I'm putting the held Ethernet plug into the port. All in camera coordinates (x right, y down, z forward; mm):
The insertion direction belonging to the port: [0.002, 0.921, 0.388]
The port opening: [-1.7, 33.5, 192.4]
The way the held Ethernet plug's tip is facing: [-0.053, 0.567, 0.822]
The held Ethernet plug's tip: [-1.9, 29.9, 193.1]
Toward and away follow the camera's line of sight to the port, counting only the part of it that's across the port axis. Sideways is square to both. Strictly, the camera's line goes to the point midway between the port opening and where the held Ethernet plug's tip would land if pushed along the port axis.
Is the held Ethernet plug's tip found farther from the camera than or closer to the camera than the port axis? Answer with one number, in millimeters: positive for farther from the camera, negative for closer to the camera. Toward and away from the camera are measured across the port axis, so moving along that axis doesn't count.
2.1

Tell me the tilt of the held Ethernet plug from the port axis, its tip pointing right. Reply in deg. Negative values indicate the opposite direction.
-3

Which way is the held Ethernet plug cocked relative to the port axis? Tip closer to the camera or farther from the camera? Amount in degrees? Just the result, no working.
Farther, 33 degrees
